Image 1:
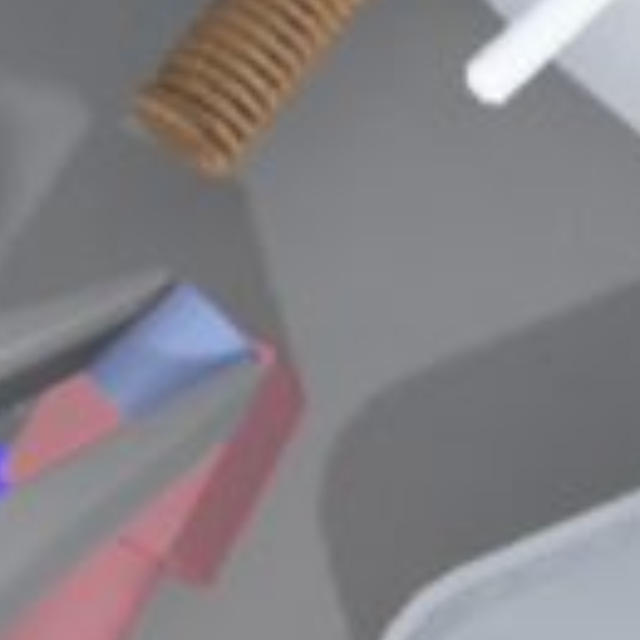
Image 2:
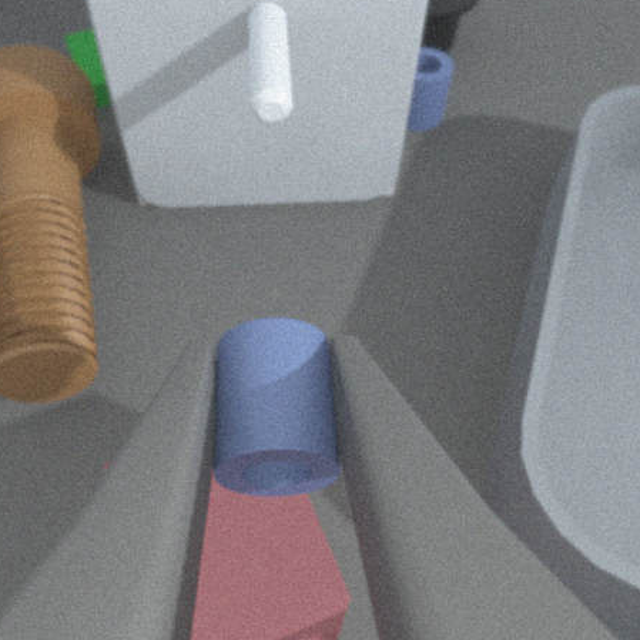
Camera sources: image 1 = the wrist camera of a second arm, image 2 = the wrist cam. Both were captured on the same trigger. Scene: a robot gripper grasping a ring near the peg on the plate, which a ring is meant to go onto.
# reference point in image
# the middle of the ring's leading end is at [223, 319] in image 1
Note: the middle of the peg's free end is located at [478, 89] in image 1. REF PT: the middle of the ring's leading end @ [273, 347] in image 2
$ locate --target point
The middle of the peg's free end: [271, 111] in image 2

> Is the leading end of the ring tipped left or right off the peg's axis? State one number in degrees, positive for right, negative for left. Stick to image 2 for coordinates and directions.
0
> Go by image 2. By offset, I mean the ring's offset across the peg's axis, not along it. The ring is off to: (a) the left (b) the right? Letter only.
a
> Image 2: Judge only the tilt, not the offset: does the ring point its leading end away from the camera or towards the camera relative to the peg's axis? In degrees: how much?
1 degree towards
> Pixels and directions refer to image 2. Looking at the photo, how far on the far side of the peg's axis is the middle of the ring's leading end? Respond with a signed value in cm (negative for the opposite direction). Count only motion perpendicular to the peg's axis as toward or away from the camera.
+0.1
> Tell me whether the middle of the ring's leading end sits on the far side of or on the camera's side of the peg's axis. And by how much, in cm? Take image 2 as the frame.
0.1 cm to the far side
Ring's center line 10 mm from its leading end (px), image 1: [162, 375]
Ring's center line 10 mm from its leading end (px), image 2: [275, 420]
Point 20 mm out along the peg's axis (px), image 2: [275, 200]
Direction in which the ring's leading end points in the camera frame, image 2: [-0.03, -0.80, 0.60]
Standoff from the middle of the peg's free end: 4.4 cm
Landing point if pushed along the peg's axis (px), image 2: [264, 116]
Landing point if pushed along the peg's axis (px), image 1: [472, 87]
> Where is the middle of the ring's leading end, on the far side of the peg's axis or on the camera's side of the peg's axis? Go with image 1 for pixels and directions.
Far side
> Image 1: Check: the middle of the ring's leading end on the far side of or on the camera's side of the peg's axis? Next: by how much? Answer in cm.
0.1 cm to the far side
